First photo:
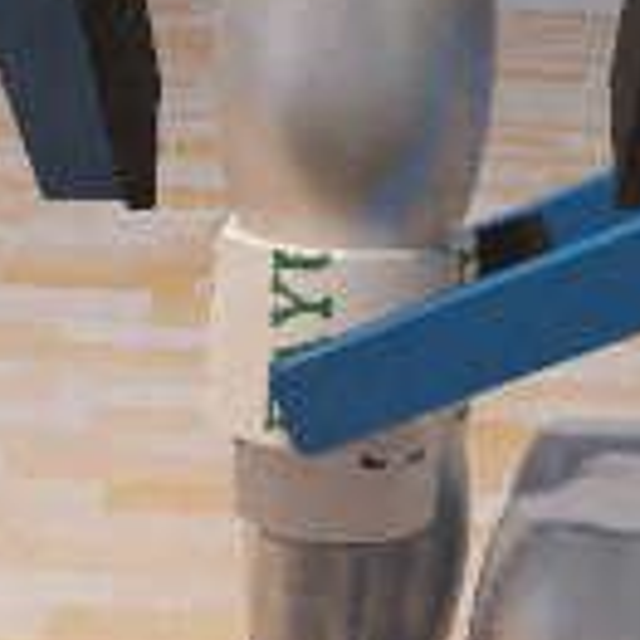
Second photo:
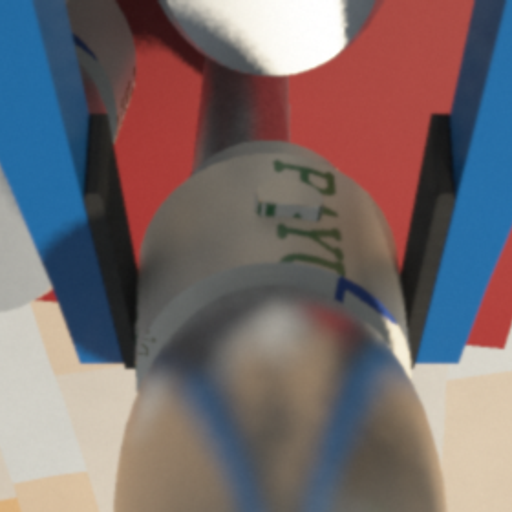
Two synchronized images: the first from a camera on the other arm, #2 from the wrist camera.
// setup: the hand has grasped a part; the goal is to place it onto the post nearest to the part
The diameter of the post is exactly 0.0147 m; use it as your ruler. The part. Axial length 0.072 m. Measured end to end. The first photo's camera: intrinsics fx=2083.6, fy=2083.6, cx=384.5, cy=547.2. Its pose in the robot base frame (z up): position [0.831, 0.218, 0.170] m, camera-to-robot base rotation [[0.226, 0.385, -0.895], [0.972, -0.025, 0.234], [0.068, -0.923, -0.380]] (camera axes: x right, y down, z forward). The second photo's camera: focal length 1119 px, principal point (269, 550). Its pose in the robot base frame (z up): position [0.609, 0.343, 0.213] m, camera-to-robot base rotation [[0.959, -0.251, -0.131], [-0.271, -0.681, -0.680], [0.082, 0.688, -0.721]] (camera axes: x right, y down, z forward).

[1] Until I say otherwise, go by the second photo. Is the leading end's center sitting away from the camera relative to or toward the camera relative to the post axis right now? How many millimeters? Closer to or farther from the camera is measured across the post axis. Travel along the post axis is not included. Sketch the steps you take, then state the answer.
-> The second photo: leading end at (266, 231), post at (239, 230)
The first photo: leading end at (332, 509), post at (315, 531)
Let g be the gap along the axis, d the offset away from the second photo's camera, and s the offset to the right in the second photo
s ≈ 3.6 mm
In the second photo it looks -0.1 mm out along the axis: 0.46 g + 0.89 d - 0.02 s = -0.1
In the first photo it looks 2.8 mm out along the axis: 0.95 g + 0.02 d - 0.3 s = 2.8
Solving: g = 4.1 mm, d = -2.2 mm
Answer: 2.2 mm toward
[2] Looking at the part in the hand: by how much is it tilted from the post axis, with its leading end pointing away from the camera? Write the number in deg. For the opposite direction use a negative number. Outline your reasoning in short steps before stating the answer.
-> Leading end at (266, 231)
50 mm back along its center line: (278, 478)
If it were straight, that would be at (265, 470)
The difference has a component of 8.4 px away from the camera
At about 7.79 px/mm, that's 8.4 / 7.79 = 1.1 mm
Its tail end leans asin(1.1 / 50) = 1° that way, so its leading end points toward the camera
Answer: -1
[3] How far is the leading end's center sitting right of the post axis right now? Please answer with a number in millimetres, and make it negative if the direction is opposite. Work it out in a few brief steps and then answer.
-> Leading end at (266, 231), post at (239, 230)
Gap along the axis ≈ 4.1 mm
Pushed straight on, it lands at (266, 216)
Its miss has a component of 26.6 px right
Scale that way ≈ 7.39 px/mm
Offset = 26.6 / 7.39 = 3.6 mm
Answer: 3.6
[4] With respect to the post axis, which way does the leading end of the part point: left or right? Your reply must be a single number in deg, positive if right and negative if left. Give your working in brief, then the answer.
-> Leading end at (266, 231)
50 mm back along its center line: (278, 478)
If it were straight, that would be at (265, 470)
The difference has a component of 13.3 px right
At about 10.02 px/mm, that's 13.3 / 10.02 = 1.3 mm
Its tail end leans asin(1.3 / 50) = 1° that way, so its leading end points left
Answer: -1
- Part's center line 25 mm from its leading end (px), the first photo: (343, 308)
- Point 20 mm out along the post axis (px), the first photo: (327, 374)
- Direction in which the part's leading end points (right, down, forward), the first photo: [-0.06, 0.94, 0.33]
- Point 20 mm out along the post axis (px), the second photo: (236, 307)
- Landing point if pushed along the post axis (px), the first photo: (330, 541)
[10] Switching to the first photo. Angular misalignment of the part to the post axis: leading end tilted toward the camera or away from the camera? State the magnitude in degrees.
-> 1° away
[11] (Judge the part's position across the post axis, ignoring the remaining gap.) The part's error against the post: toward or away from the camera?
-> Toward
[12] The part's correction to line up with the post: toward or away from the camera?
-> Away
